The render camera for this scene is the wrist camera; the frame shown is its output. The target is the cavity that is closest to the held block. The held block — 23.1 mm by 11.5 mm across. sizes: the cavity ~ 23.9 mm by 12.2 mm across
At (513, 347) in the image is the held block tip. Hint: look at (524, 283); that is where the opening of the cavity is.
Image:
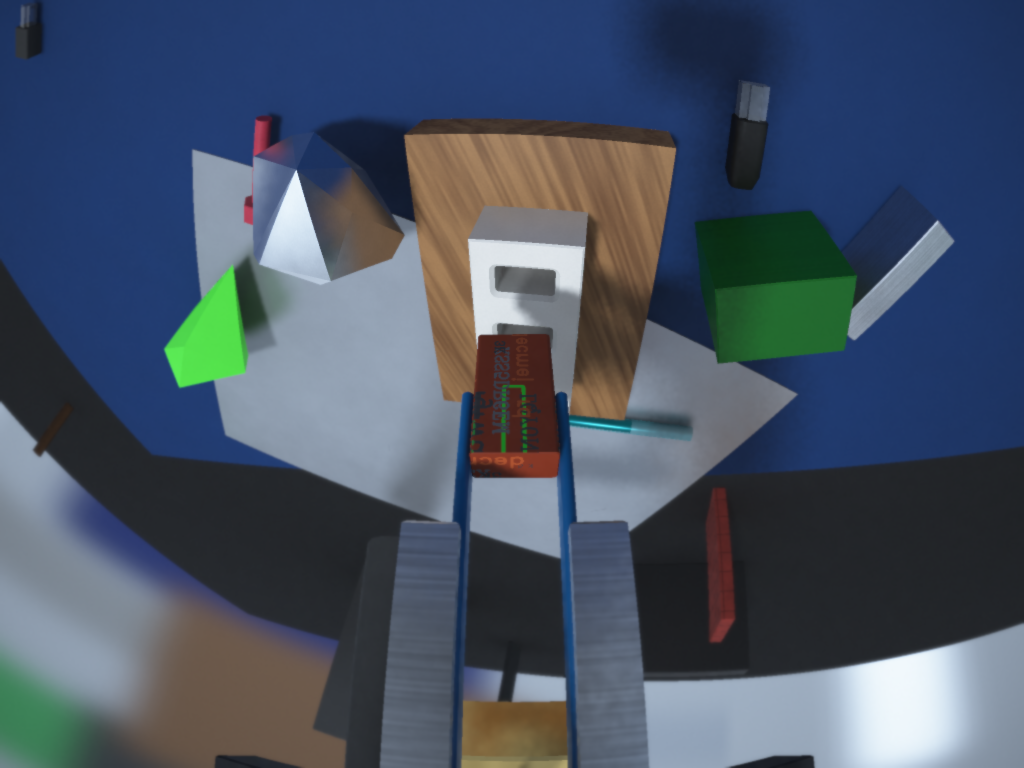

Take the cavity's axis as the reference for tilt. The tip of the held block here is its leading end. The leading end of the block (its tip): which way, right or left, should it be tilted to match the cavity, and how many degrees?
Right, 9°

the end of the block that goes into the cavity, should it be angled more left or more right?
right

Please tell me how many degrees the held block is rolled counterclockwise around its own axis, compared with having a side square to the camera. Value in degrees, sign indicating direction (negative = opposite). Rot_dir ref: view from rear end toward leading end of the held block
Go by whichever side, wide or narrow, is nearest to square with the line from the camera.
0

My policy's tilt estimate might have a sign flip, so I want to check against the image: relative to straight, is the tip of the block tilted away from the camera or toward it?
The tip is tilted away from the camera.

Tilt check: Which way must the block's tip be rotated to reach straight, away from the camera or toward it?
The tip must be rotated 3° toward the camera.

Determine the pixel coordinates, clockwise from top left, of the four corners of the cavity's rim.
(493, 267), (555, 272), (554, 298), (494, 293)

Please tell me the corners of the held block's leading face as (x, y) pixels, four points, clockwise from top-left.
(477, 333), (549, 333), (548, 360), (479, 360)

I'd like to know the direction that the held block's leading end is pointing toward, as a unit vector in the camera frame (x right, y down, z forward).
[-0.01, -0.70, 0.71]

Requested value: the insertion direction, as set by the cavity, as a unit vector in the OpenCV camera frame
[0.16, -0.71, 0.69]

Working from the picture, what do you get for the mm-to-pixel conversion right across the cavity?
2.6

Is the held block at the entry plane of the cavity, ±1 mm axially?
No

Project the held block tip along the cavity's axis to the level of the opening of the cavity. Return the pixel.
(529, 285)

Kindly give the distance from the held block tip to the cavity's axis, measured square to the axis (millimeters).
2.0 mm
